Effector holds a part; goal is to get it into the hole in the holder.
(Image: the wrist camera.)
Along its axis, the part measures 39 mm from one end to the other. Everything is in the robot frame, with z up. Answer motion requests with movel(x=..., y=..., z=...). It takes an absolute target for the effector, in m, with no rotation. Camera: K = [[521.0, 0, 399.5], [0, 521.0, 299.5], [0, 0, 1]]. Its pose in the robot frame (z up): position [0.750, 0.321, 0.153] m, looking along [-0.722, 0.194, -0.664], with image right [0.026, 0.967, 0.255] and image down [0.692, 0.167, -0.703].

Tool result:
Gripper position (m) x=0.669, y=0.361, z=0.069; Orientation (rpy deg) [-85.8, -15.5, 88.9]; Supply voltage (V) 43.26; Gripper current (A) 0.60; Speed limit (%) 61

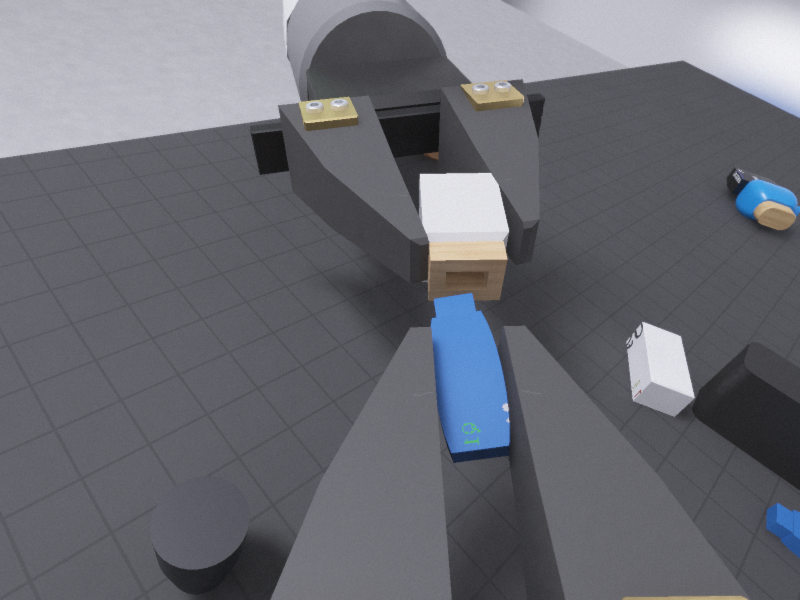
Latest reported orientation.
[-85.8, -15.5, 88.9]
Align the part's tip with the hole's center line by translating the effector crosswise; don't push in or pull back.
movel(x=0.669, y=0.365, z=0.071)
